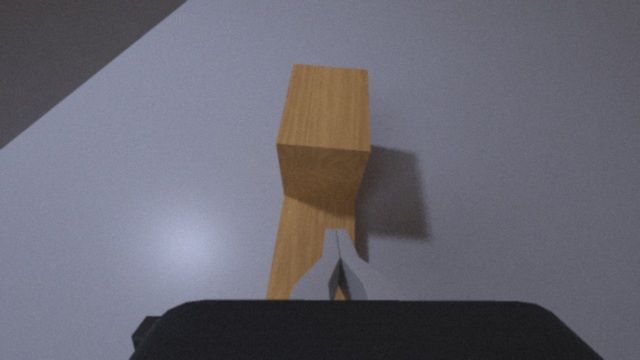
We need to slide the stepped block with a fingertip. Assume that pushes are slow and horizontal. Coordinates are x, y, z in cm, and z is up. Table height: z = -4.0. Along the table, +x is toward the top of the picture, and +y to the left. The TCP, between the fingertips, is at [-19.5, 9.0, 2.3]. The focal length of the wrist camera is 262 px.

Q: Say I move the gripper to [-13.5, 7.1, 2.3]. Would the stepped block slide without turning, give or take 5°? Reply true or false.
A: false

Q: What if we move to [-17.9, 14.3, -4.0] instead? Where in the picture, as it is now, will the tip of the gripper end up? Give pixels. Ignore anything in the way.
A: [241, 250]

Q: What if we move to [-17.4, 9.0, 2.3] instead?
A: [333, 198]

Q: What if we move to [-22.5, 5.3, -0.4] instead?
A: [416, 330]

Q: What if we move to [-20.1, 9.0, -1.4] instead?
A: [329, 279]

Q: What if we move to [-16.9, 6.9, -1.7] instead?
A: [362, 223]

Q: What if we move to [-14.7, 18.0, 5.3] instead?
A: [113, 97]

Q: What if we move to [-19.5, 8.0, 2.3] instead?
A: [360, 242]
